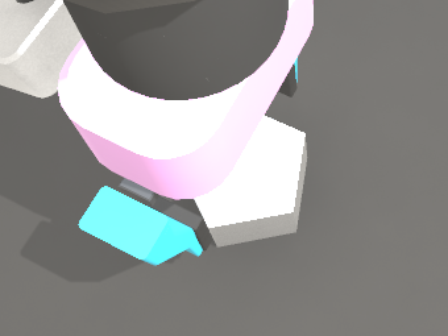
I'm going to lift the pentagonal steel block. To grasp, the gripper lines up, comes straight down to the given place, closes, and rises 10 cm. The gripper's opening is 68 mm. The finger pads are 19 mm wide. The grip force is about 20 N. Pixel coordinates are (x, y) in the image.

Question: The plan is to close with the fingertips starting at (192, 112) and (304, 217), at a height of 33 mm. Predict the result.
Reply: The fingers miss it, and close on air.
